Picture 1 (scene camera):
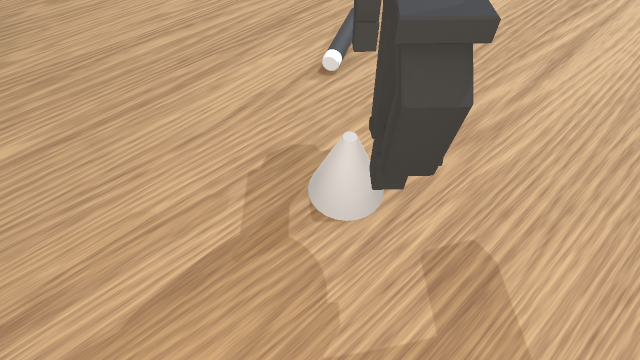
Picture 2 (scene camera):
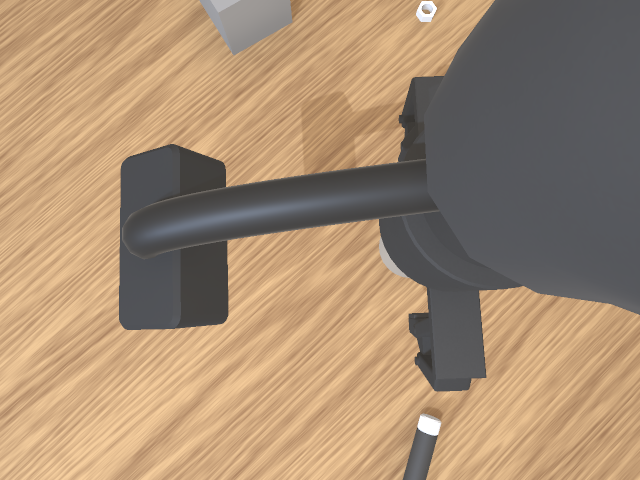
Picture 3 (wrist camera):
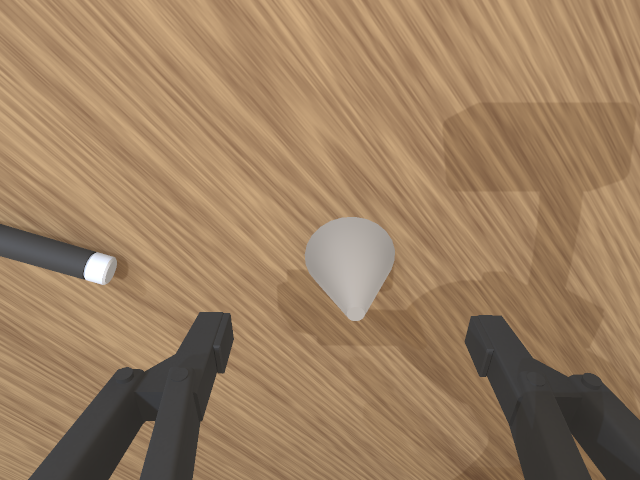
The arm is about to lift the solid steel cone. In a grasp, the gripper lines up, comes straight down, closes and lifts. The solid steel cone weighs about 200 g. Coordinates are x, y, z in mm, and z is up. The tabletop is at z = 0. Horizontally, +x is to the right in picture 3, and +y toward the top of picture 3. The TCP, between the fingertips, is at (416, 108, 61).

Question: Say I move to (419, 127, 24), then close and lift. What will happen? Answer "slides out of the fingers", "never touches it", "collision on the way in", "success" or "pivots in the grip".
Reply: never touches it
